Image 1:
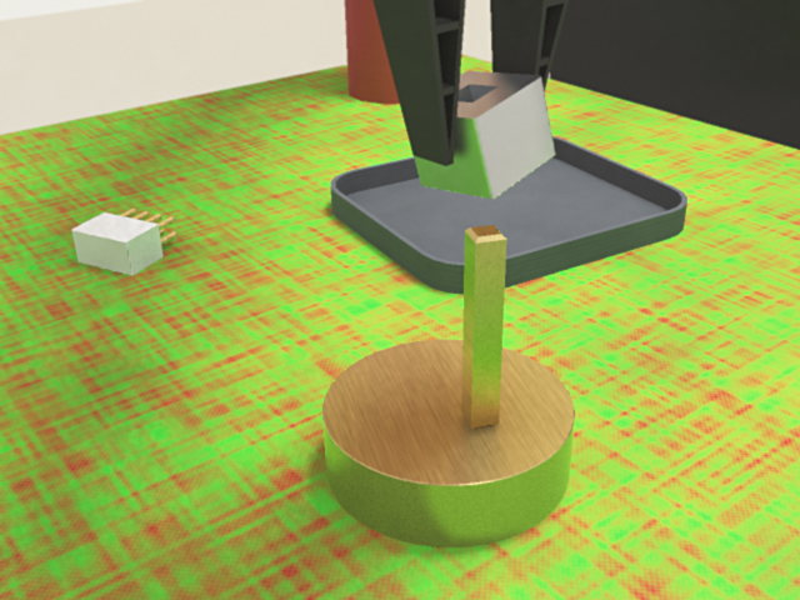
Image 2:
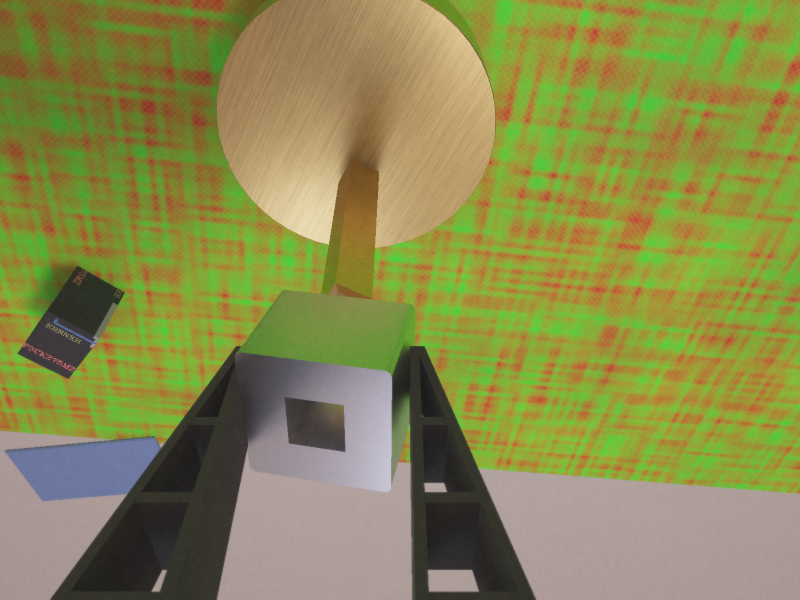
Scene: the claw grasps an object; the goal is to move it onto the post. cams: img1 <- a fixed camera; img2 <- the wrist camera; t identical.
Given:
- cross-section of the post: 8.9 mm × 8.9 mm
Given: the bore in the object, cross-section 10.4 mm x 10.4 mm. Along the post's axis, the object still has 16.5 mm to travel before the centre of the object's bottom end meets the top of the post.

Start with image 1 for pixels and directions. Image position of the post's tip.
(485, 230)
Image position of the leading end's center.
(487, 170)
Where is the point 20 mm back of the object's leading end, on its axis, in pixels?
(472, 100)
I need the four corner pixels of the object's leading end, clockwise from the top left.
(419, 186), (483, 144), (557, 154), (493, 200)
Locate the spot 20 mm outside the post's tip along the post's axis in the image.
(487, 161)
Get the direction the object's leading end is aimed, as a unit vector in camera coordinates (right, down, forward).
[0.25, 0.83, 0.50]
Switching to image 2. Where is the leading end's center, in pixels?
(348, 353)
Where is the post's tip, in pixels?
(344, 308)
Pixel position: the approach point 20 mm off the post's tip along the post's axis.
(338, 371)
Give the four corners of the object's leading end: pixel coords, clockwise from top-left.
(280, 288), (416, 303), (412, 414), (289, 397)
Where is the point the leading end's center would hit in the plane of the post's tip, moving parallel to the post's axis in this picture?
(353, 302)
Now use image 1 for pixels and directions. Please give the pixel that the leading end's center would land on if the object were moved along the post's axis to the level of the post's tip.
(486, 227)
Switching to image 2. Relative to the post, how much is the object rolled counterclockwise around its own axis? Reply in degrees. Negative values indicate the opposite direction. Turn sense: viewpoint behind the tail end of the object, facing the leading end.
29
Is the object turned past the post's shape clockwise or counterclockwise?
counterclockwise
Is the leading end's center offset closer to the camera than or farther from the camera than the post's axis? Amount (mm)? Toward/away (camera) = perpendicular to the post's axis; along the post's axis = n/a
Closer, 2 mm
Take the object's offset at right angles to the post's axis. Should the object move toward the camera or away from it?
away
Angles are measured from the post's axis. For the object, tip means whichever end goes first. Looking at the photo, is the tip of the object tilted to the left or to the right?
To the right.
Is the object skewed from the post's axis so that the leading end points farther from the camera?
Yes
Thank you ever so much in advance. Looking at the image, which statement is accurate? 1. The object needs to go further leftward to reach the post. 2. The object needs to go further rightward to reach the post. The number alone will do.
1
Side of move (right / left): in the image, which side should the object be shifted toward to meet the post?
Left
